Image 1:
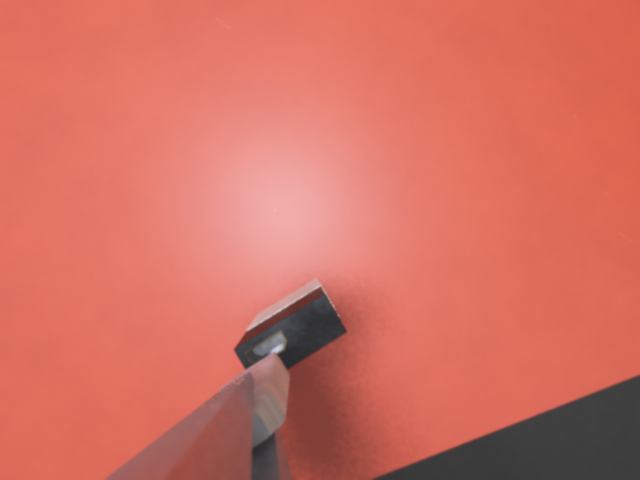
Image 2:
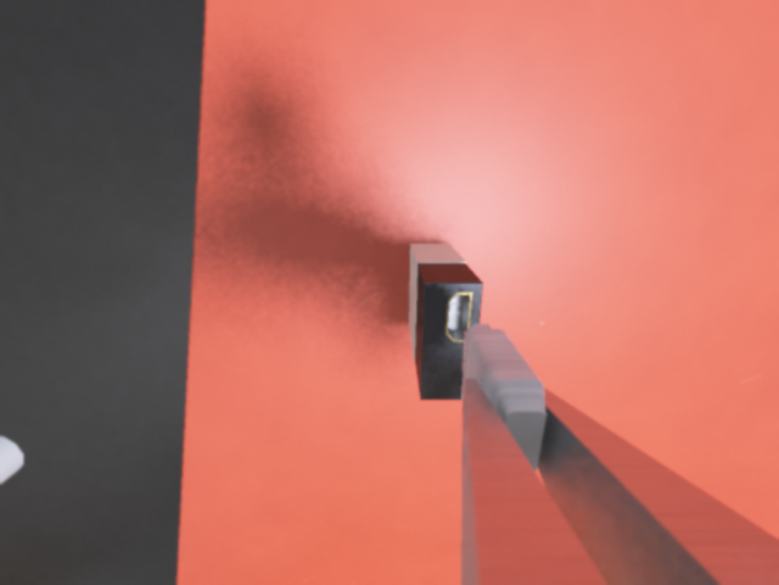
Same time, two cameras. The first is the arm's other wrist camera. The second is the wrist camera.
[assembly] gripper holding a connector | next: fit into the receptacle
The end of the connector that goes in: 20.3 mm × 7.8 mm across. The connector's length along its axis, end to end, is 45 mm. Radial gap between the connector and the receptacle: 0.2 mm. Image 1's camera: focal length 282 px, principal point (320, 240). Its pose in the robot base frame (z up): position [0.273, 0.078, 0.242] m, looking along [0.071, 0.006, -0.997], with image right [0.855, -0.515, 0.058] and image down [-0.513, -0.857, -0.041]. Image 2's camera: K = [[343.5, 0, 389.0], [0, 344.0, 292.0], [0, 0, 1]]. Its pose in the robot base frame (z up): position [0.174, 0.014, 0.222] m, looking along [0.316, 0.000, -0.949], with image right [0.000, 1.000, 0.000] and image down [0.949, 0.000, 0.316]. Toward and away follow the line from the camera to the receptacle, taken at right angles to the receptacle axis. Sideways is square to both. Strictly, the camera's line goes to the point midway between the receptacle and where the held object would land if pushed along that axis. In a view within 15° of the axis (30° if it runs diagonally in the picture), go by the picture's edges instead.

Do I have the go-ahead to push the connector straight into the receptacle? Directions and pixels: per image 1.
Yes. It's lined up and straight, so guide it straight in.

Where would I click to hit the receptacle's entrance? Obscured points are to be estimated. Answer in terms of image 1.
(267, 349)

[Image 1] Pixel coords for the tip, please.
(259, 371)

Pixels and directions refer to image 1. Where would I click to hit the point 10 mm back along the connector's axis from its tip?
(255, 382)

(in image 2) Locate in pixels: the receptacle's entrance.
(458, 317)

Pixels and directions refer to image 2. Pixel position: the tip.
(474, 350)

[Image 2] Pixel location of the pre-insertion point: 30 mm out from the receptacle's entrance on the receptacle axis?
(475, 352)

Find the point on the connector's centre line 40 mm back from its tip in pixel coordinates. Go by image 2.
(513, 431)

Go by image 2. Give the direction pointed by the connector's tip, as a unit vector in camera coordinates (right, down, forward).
[0.00, -0.32, 0.95]

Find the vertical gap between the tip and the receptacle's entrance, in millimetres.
28.4 mm

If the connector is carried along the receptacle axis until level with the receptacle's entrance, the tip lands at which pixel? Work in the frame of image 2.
(458, 318)

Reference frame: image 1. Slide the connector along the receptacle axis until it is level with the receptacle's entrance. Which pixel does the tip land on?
(267, 349)
